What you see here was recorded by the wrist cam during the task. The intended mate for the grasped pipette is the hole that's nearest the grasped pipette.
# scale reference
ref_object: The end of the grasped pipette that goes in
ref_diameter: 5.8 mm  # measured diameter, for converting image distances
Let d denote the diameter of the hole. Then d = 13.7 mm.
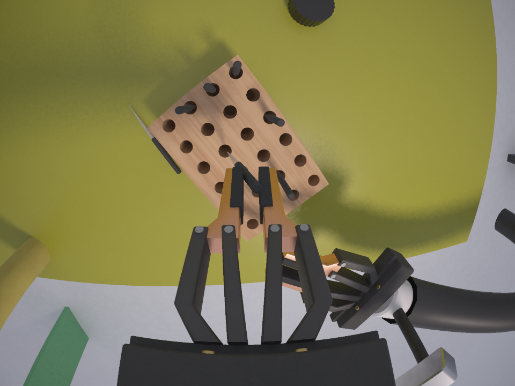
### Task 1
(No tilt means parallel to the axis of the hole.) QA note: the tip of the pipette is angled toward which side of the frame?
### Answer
Left

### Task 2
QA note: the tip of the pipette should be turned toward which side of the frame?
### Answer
Right

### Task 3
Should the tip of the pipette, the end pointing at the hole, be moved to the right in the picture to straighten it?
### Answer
Yes

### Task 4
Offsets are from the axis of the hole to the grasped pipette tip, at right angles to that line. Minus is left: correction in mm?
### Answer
-2.8 mm

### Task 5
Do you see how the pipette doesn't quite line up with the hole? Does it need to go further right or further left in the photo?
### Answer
It needs to go further left.
